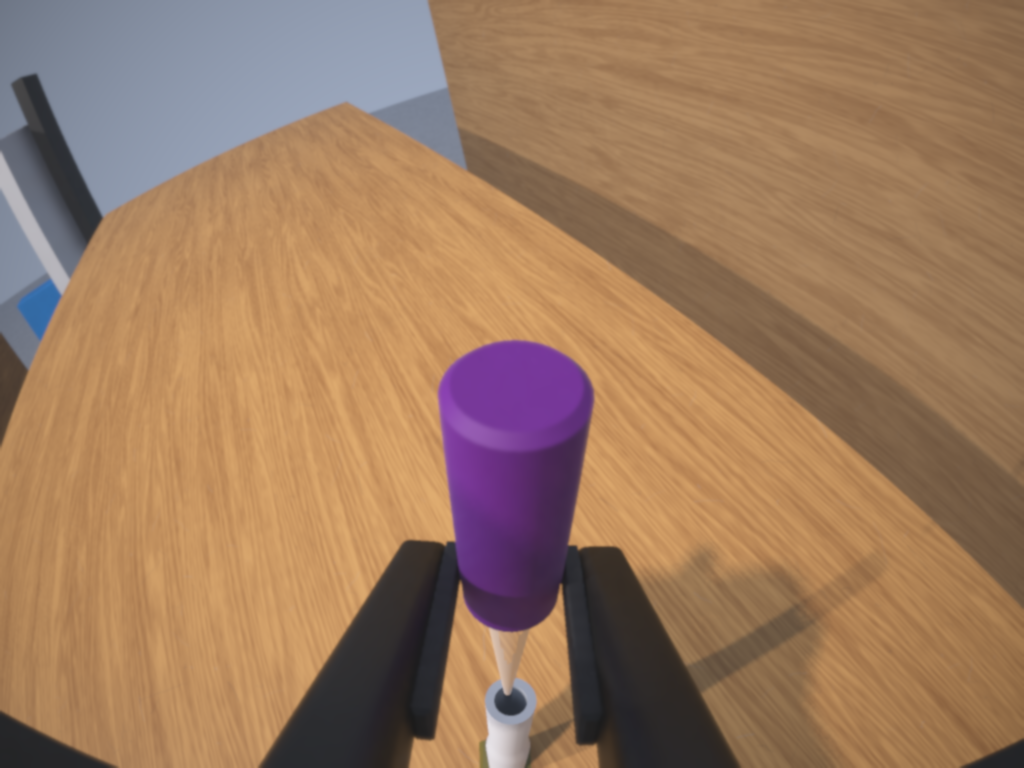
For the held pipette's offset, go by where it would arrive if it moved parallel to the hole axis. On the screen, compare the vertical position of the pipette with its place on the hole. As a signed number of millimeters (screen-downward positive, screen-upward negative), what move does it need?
-3 mm

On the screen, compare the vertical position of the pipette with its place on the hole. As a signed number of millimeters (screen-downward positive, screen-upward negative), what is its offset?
+3 mm

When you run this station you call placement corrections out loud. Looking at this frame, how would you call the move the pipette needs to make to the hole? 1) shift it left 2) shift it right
2

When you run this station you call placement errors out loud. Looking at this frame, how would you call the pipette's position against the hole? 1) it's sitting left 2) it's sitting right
1
